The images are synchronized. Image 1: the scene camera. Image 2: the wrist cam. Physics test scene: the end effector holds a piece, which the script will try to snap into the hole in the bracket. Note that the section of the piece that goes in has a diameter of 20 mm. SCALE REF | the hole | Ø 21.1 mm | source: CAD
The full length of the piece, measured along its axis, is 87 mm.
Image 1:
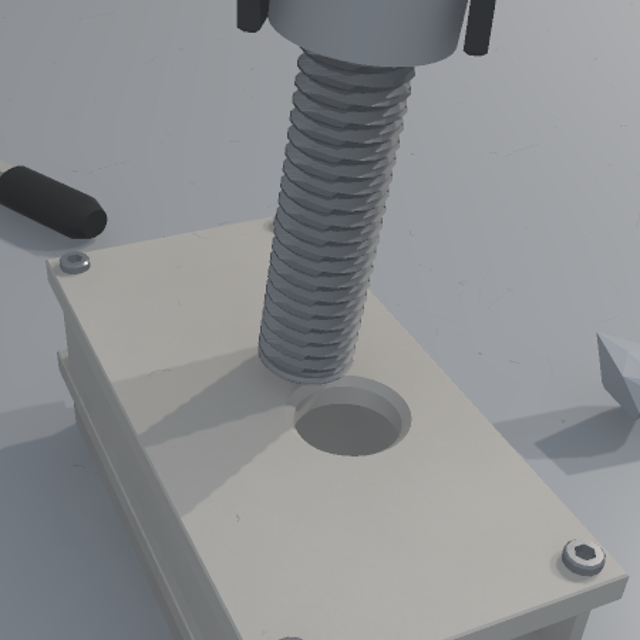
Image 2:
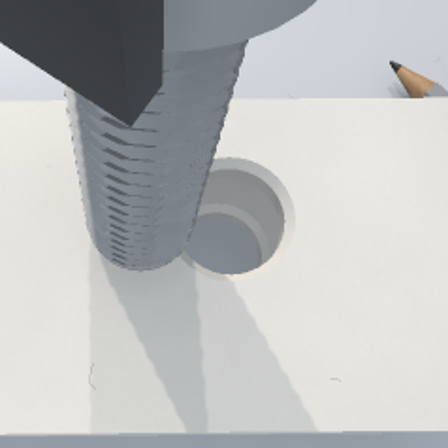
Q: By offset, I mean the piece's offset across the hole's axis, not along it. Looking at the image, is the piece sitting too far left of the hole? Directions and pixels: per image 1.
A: Yes

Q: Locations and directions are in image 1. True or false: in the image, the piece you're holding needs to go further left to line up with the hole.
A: False

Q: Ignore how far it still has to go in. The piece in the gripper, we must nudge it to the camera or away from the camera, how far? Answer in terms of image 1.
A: To the camera, 14.3 mm.

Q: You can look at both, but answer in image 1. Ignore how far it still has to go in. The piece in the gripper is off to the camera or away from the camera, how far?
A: Away from the camera, 14.3 mm.

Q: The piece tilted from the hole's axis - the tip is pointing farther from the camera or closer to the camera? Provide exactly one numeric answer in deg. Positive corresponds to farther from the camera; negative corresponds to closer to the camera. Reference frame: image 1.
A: 1

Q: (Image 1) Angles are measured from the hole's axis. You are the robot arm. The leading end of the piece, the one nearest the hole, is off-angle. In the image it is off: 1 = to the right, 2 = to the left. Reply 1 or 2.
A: 2

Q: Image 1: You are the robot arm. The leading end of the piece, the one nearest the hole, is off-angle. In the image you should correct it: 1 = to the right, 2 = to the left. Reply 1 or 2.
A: 1
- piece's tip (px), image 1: x=304, y=356
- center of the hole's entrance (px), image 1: x=348, y=413
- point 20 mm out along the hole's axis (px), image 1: x=356, y=328
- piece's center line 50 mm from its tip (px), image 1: x=345, y=128
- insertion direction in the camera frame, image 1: [-0.03, 0.78, 0.63]
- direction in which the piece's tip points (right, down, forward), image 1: [-0.12, 0.76, 0.64]
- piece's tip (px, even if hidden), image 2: x=140, y=222
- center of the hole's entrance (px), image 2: x=230, y=218
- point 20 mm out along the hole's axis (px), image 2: x=246, y=177
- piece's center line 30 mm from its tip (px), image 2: x=145, y=137
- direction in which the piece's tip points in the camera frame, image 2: [-0.05, 0.26, 0.97]
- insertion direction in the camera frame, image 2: [0.00, 0.18, 0.98]
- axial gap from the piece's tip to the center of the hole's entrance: 2.4 mm
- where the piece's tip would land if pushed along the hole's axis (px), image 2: x=140, y=225
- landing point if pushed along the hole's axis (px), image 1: x=304, y=365

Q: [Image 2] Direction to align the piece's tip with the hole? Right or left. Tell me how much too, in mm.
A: right, 16.6 mm
